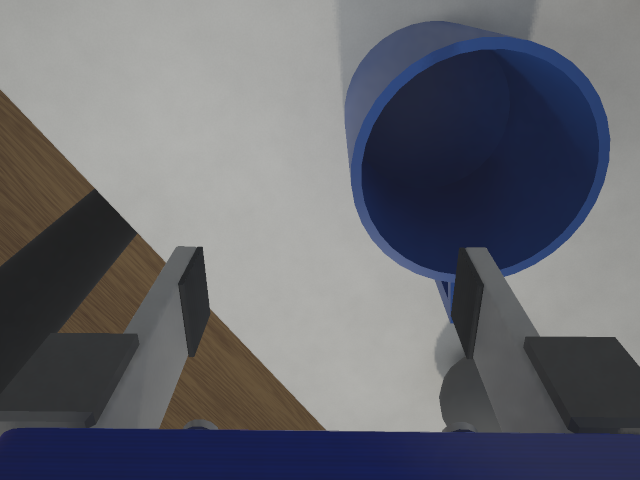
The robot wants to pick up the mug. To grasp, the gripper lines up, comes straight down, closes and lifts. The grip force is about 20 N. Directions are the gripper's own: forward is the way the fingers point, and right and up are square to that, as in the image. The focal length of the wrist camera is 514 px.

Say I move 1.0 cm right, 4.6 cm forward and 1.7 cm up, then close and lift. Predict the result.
The fingers miss it, and close on air.
